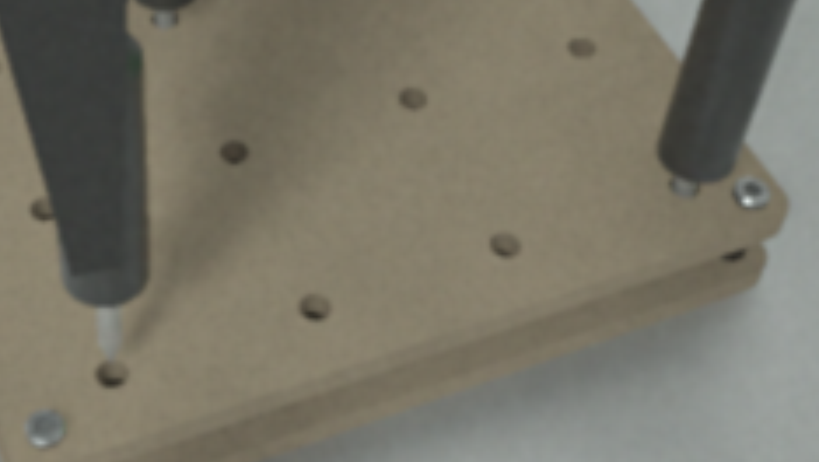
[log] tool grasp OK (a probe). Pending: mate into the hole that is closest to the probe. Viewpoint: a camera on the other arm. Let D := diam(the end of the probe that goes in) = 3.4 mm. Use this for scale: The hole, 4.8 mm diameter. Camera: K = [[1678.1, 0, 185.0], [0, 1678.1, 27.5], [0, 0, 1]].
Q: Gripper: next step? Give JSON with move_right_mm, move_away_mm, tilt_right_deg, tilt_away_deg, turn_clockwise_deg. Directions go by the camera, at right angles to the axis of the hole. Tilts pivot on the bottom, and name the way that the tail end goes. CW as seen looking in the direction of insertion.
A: {"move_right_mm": -0.1, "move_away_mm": 0.4, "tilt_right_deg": 0, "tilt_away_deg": 0, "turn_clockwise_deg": 0}
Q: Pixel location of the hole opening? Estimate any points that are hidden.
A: [112, 374]
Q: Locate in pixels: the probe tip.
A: [111, 360]
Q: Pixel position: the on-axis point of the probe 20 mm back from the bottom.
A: [106, 276]
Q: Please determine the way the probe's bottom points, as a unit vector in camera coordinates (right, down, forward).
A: [0.01, 0.69, 0.72]
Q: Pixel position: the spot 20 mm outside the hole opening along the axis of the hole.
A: [106, 292]
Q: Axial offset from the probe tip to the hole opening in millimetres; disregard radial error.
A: 4.1 mm
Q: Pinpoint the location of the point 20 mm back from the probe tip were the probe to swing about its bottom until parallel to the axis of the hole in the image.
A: [106, 276]
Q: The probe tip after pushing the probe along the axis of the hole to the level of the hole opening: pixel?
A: [112, 376]
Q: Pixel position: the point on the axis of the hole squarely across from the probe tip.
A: [111, 358]
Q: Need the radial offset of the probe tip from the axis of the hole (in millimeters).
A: 0.4 mm
